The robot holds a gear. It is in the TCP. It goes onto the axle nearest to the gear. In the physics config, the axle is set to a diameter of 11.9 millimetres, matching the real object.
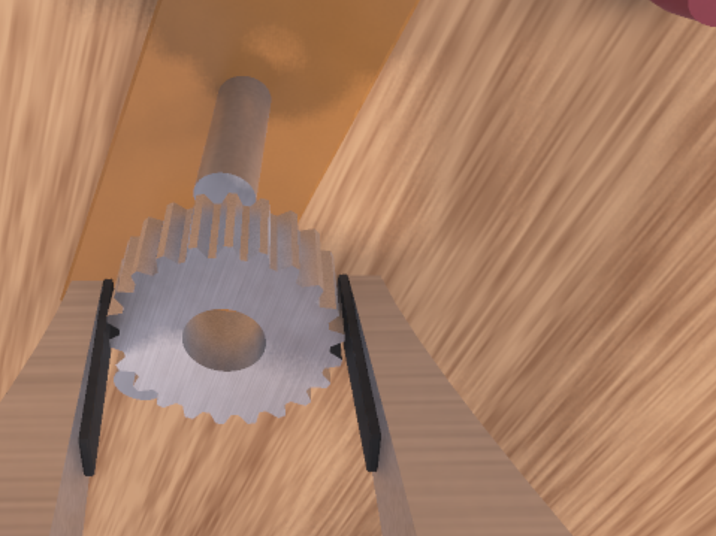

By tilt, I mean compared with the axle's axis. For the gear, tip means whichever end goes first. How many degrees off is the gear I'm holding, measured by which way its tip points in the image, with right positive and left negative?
-3.7°
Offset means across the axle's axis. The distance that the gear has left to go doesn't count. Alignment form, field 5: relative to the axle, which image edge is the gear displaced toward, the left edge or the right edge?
Right edge
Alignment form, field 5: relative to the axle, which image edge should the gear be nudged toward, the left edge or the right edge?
Left edge
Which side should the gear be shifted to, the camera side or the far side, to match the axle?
The far side, 1.5 mm.
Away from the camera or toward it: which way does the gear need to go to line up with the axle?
away
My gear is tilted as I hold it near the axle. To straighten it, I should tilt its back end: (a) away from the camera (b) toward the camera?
a
